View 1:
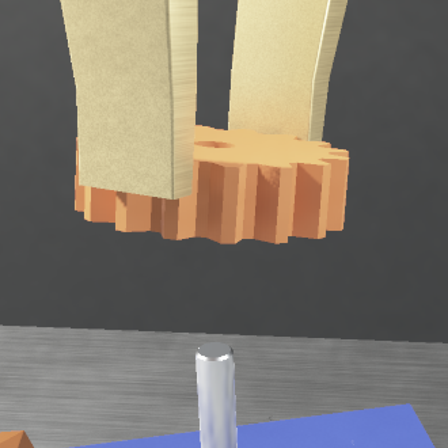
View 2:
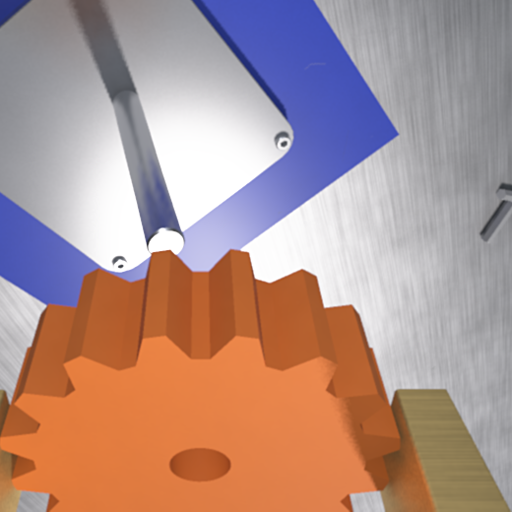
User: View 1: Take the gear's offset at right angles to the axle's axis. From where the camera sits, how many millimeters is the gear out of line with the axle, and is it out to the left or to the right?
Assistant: 0.6 mm, to the right
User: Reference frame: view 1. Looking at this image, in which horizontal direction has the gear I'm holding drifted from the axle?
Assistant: To the right.
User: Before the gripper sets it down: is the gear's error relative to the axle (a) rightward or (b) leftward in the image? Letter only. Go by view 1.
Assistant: a
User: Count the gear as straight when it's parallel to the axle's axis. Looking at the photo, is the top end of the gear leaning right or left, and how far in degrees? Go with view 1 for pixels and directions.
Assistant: Right, 6°
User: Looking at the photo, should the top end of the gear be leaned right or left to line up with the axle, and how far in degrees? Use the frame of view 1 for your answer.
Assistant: Left, 6°
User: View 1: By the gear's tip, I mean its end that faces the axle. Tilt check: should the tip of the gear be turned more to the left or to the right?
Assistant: right
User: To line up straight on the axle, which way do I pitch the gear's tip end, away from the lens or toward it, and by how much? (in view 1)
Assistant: Away from the lens, 12°
